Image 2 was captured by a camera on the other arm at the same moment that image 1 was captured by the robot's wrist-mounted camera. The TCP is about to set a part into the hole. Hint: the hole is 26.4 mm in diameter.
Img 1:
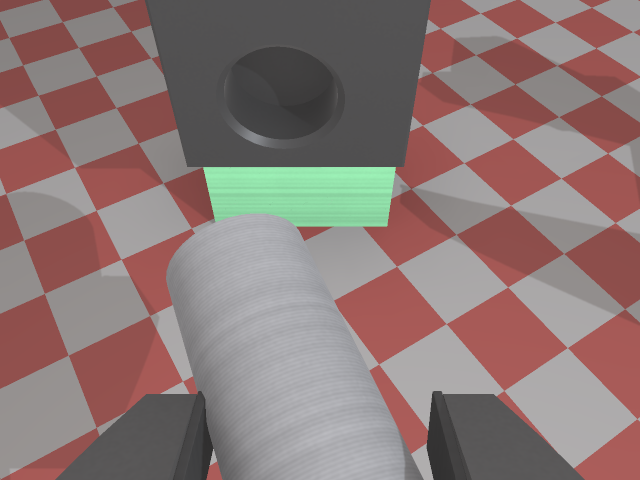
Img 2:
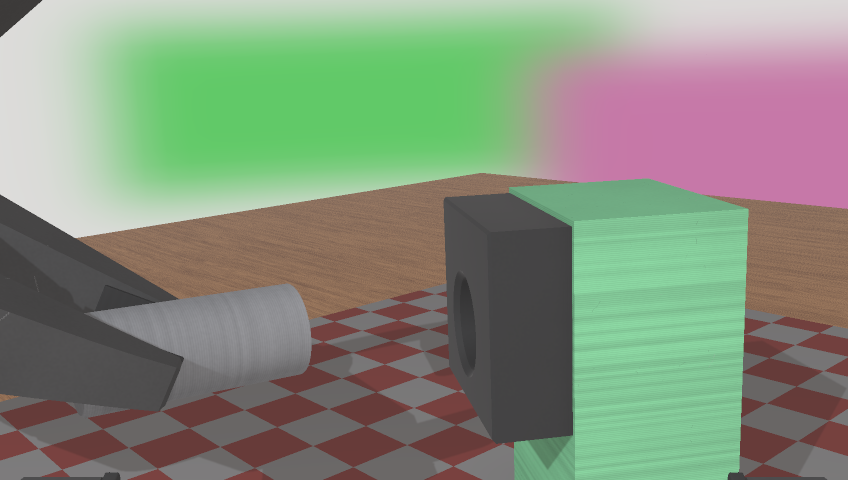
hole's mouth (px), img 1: (280, 101)
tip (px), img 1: (237, 264)
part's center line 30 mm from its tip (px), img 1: (296, 415)
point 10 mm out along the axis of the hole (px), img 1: (278, 130)
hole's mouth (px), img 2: (464, 323)
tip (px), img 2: (292, 328)
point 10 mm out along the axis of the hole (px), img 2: (428, 326)
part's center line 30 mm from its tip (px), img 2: (184, 347)
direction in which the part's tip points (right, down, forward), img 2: [0.85, -0.11, 0.51]
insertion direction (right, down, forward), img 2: [0.99, -0.07, 0.16]
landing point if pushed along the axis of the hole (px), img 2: (459, 314)
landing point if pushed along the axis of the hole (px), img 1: (255, 97)

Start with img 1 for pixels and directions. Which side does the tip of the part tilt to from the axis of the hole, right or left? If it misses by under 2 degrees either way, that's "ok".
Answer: left

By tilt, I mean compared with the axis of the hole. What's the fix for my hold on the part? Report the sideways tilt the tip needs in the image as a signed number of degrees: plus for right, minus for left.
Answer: 21.5°

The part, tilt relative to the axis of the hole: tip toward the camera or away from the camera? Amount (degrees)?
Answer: away, 4.9 degrees

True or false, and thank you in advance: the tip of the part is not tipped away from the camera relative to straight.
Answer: False
